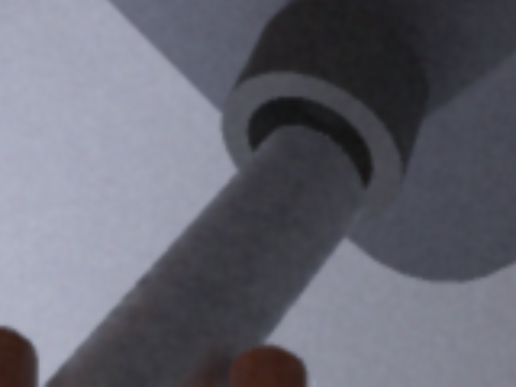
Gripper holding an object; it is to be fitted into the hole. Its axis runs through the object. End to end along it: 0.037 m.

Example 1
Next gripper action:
Swing the object's rear end 13 degrees to the right, pivoting on its tip. Move the object 0.002 m to the left and 0.004 m further from the camera. Then slide it straight in.
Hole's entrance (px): (308, 150)
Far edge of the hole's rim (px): (291, 192)
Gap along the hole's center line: 0.005 m
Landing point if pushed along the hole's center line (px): (335, 129)
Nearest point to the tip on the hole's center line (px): (292, 190)
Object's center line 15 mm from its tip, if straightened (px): (269, 295)
